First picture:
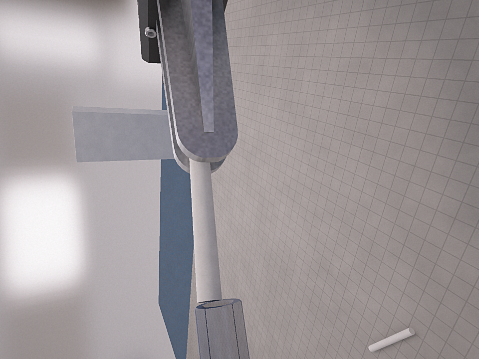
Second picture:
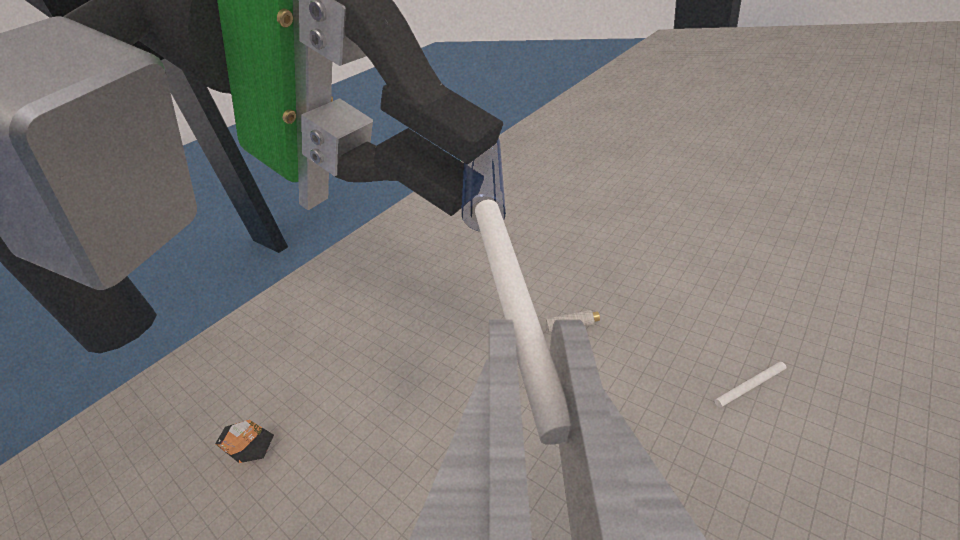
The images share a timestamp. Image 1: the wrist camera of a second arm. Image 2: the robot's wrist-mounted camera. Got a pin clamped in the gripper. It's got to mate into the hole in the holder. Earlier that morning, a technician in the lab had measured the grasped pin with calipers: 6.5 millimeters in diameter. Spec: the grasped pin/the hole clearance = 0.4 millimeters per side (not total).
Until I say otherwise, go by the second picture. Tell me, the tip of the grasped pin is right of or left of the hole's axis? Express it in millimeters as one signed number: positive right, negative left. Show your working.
Tip at (486, 209), hole at (483, 214)
Gap along the axis ≈ 0.8 mm
Pushed straight in, it lands at (486, 208)
Its miss has a component of 3.3 px right
Scale that way ≈ 3.69 px/mm
Offset = 3.3 / 3.69 = 0.9 mm
=> +0.9
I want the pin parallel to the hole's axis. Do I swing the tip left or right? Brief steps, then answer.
Tip at (486, 209)
50 mm back along its center line: (536, 365)
If it were straight, that would be at (489, 356)
The difference has a component of 47.2 px right
At about 5.32 px/mm, that's 47.2 / 5.32 = 8.9 mm
Its rear end leans asin(8.9 / 50) = 10° that way, so its tip points left
=> Right
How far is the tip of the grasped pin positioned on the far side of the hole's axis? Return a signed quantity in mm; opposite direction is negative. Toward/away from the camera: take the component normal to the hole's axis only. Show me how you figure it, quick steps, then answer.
The second picture: tip at (486, 209), hole at (483, 214)
The first picture: tip at (209, 301), hole at (218, 303)
Let g be the gap along the axis, d the offset away from the second picture's camera, and s the offset to the right in the second picture
s ≈ 0.9 mm
In the second picture it looks -1.2 mm out along the axis: 0.54 g + 0.84 d - 0.01 s = -1.2
In the first picture it looks 0.8 mm out along the axis: 0.99 g + 0.03 d + 0.15 s = 0.8
Solving: g = 0.7 mm, d = -1.9 mm
=> -1.9
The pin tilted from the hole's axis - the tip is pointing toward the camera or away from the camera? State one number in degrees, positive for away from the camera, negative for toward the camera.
-5
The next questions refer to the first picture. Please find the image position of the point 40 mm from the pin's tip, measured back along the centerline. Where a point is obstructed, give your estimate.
(200, 166)
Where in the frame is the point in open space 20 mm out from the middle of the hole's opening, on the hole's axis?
(208, 226)
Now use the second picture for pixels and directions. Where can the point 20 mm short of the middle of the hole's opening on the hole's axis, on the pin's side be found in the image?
(484, 260)
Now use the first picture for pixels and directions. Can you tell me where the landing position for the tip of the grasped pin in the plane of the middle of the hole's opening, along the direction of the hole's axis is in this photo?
(210, 304)
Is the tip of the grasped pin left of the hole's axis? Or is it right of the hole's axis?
Left
